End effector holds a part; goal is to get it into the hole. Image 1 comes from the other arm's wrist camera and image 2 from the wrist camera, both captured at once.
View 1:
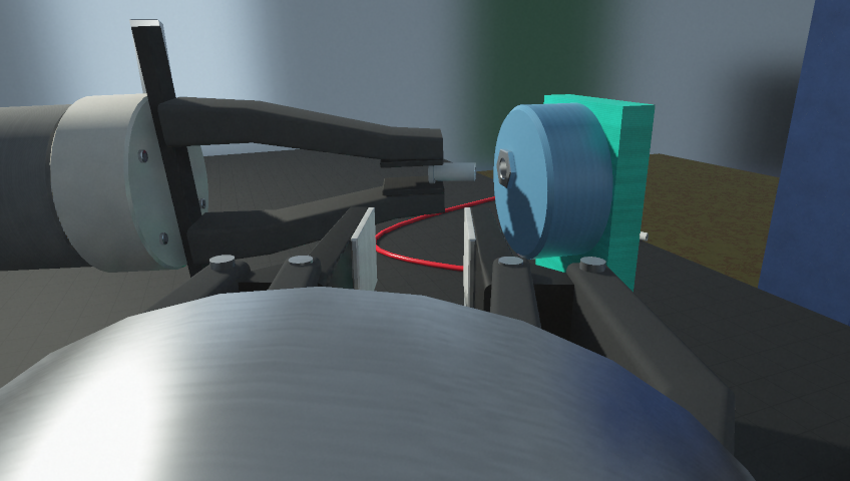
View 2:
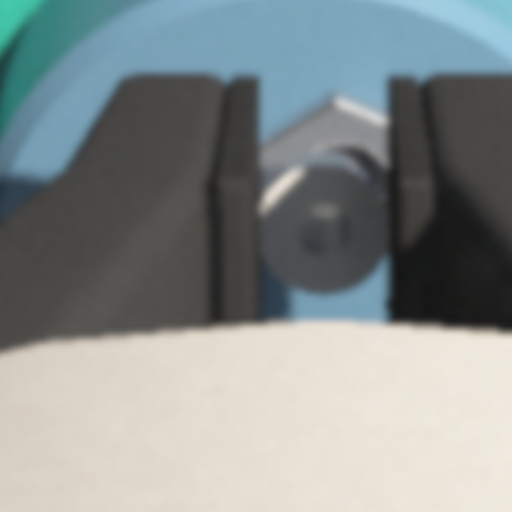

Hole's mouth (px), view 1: [502, 168]
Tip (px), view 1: [475, 171]
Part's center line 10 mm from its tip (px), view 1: [451, 171]
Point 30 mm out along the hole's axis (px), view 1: [432, 173]
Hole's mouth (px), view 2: [342, 185]
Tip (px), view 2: [323, 194]
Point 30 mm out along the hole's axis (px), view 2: [358, 368]
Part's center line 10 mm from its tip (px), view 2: [323, 212]
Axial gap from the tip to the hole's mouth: 10 mm
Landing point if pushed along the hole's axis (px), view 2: [319, 137]
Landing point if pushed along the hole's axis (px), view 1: [498, 170]
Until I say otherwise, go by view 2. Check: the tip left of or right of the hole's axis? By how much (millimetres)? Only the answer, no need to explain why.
2 mm left
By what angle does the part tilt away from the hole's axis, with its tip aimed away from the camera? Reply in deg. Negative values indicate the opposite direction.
21.1
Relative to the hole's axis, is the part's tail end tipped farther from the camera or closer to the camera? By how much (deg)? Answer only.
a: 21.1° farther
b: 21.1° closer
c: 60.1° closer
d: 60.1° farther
b
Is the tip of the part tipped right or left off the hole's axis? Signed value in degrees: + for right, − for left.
0.4
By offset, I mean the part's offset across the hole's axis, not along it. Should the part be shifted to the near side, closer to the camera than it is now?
No
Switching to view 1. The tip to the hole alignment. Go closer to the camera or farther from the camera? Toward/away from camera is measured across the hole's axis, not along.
Closer
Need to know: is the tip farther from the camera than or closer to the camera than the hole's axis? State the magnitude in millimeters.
5 mm farther
